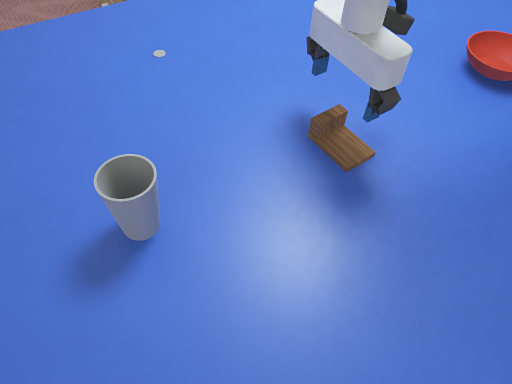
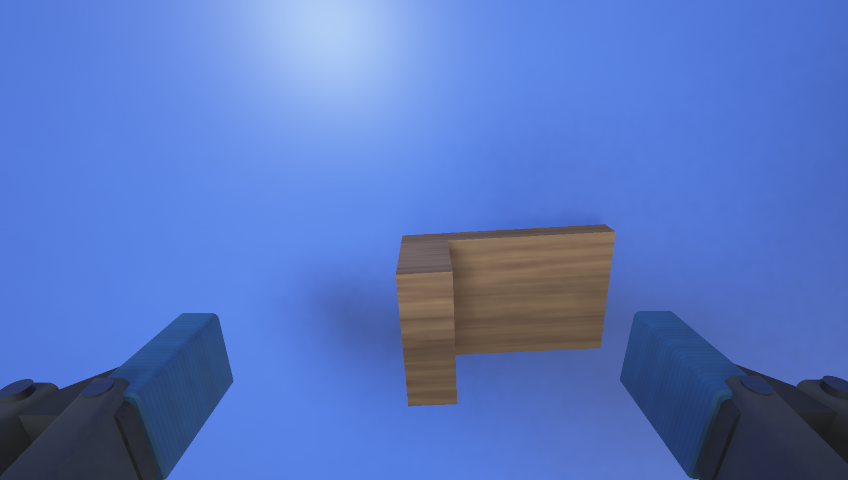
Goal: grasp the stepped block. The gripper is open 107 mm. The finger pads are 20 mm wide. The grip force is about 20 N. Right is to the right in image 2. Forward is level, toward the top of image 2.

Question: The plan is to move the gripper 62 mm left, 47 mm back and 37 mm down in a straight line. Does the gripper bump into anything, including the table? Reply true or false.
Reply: true
